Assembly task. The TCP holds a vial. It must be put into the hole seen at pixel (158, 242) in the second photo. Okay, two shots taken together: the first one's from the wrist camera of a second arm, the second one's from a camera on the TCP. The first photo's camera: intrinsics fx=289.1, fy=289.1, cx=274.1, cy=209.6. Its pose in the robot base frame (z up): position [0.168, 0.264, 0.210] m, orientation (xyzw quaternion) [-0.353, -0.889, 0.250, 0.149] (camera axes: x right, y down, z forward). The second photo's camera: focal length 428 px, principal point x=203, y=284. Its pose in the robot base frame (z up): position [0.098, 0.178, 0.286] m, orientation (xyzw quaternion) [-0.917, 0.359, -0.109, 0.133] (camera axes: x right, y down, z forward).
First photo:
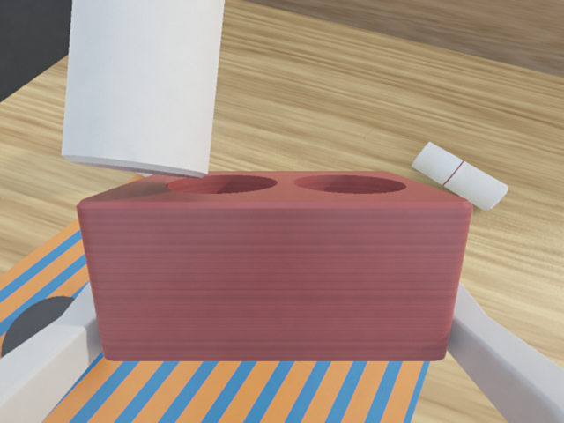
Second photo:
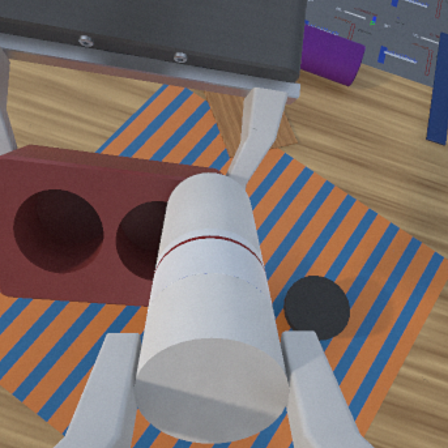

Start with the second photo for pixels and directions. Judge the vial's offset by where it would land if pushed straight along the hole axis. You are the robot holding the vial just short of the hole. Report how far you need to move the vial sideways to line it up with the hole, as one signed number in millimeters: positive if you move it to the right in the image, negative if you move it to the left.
-20 mm
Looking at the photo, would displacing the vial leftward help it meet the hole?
Yes
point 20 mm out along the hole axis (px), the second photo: x=160, y=262
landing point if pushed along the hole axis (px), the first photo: x=143, y=192
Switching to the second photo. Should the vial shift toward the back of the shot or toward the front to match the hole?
Toward the back
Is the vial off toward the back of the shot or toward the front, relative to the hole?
Toward the front
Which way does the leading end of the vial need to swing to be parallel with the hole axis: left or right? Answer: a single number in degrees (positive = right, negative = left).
-11
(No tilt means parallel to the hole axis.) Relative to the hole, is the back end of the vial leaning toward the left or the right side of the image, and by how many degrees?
Toward the left side, 11 degrees
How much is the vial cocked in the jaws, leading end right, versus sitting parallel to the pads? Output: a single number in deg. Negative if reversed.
0
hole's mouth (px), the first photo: x=223, y=182
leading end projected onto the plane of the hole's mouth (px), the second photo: x=207, y=209
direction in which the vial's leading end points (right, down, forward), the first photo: [-0.11, 0.99, 0.04]
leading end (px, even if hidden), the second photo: x=209, y=212
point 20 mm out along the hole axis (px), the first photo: x=219, y=102
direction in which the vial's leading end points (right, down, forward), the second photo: [0.01, -0.57, 0.82]
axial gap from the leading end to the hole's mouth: 5 mm
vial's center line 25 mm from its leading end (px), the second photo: x=209, y=250
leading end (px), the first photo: x=141, y=171
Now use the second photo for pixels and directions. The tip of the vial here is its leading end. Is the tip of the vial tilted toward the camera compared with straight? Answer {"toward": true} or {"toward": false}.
{"toward": true}
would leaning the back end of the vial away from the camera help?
no
